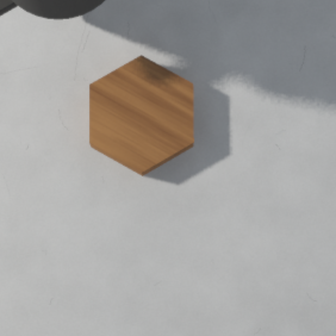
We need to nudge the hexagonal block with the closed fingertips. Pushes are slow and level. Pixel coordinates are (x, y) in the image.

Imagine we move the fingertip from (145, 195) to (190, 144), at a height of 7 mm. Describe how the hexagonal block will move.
It slides, and turns counterclockwise by about 10° (seen from above).
